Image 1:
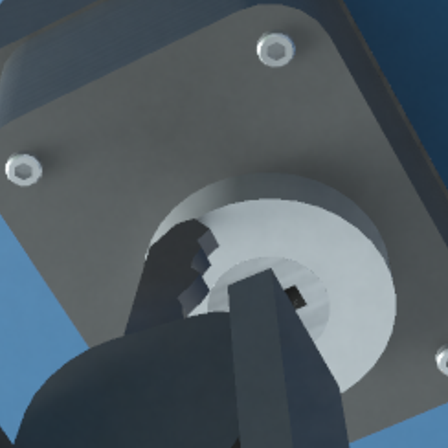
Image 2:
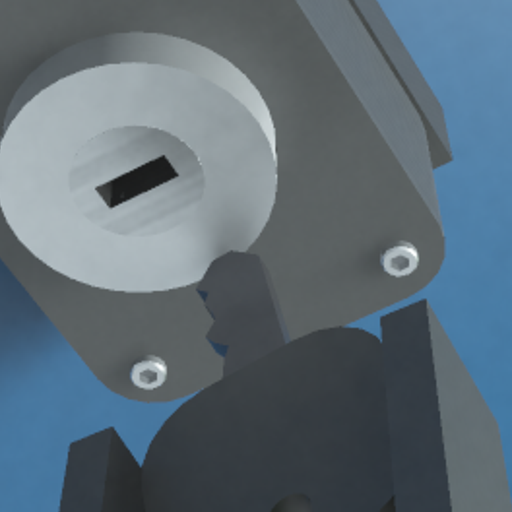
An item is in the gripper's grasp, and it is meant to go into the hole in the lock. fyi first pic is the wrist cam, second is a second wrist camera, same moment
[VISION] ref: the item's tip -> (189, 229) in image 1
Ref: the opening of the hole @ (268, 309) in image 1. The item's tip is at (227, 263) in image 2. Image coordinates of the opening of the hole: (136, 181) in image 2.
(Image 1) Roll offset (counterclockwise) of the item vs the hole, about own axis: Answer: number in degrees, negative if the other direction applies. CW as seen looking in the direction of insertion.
-2

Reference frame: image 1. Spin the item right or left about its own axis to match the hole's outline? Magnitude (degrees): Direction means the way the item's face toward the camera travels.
2° left

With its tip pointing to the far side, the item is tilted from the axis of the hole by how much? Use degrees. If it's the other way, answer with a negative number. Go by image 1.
-4

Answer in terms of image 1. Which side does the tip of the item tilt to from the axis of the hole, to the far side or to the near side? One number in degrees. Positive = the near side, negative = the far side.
4

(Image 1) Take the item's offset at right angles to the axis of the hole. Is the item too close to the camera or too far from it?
Too close

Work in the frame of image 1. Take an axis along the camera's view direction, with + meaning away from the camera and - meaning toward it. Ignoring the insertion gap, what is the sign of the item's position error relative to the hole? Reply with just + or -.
-

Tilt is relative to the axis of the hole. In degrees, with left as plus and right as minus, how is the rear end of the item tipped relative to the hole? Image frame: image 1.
+9°

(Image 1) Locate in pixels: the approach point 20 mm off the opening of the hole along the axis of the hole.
(277, 427)

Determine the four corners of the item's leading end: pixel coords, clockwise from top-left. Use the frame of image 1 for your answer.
(175, 223), (194, 218), (203, 235), (185, 240)

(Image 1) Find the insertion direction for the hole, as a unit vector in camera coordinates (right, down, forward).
[0.03, -0.38, 0.93]

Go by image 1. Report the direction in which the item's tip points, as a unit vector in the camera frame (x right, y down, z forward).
[0.18, -0.44, 0.88]

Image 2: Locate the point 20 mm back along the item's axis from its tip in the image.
(261, 387)

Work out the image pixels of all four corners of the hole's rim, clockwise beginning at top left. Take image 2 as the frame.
(94, 187), (164, 154), (179, 175), (110, 208)

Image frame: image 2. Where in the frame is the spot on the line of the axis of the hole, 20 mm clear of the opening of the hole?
(127, 315)

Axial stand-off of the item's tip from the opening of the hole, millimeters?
0.3 mm

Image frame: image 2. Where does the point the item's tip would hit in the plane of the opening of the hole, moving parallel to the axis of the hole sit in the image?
(227, 261)

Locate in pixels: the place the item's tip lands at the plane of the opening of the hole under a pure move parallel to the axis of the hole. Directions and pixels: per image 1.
(189, 227)

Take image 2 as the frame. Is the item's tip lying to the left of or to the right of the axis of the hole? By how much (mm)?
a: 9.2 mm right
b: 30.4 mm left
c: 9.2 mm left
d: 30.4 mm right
a

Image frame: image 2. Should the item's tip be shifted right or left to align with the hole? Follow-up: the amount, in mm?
9.2 mm left
